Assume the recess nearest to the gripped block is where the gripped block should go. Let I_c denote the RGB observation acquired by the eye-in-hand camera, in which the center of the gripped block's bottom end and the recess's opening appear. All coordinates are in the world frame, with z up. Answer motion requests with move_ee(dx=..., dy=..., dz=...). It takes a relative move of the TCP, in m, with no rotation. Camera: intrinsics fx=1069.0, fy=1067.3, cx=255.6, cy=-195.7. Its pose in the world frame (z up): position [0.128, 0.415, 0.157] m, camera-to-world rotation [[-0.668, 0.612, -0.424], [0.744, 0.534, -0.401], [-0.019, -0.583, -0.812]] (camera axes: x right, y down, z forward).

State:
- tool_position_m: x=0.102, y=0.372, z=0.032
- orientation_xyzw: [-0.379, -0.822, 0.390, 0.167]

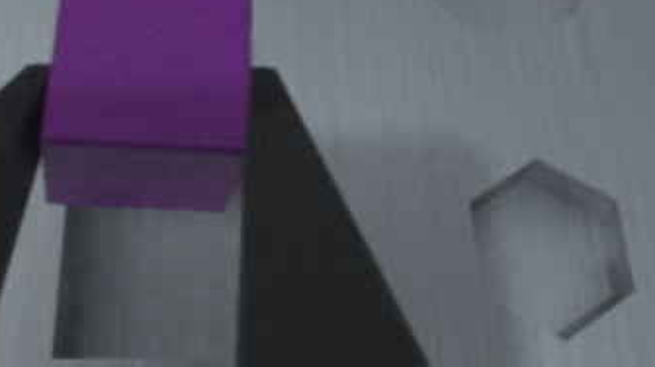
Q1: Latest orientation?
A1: [-0.379, -0.822, 0.390, 0.167]
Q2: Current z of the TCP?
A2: 0.032
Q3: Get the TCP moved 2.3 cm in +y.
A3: move_ee(dx=0.000, dy=0.023, dz=0.000)
